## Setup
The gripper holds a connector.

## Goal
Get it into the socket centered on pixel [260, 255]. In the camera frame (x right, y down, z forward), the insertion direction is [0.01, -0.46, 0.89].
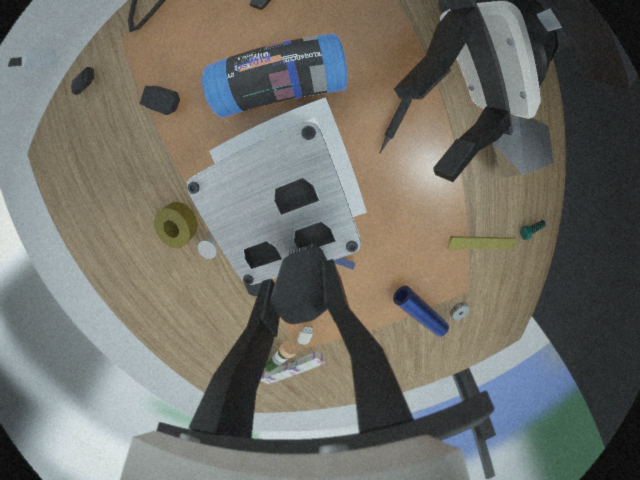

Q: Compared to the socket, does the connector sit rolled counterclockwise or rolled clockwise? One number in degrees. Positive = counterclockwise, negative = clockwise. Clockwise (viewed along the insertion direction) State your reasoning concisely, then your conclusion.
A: Across its tip, its midline runs from (289, 261) to (323, 251)
Matched to the socket, that would run from (289, 261) to (323, 251)
So it's rolled about 0°
Answer: 0
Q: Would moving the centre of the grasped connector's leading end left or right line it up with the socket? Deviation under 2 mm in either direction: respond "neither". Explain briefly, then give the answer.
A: Tip at (306, 256), socket at (260, 255)
Gap along the axis ≈ 0.6 mm
Pushed straight in, it lands at (306, 256)
Its miss has a component of 45.0 px right
Scale that way ≈ 1.78 px/mm
Offset = 45.0 / 1.78 = 25.3 mm
Answer: Left
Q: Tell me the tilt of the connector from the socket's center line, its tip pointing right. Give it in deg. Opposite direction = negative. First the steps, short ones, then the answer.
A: Tip at (306, 256)
30 mm back along its center line: (301, 293)
If it were straight, that would be at (304, 293)
The difference has a component of 3.3 px left
At about 2.23 px/mm, that's 3.3 / 2.23 = 1.5 mm
Its rear end leans asin(1.5 / 30) = 3° that way, so its tip points right
Answer: 3
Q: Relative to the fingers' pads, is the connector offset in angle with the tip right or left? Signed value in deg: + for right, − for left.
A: 3
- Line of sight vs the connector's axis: 33°
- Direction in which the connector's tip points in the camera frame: [0.06, -0.46, 0.89]
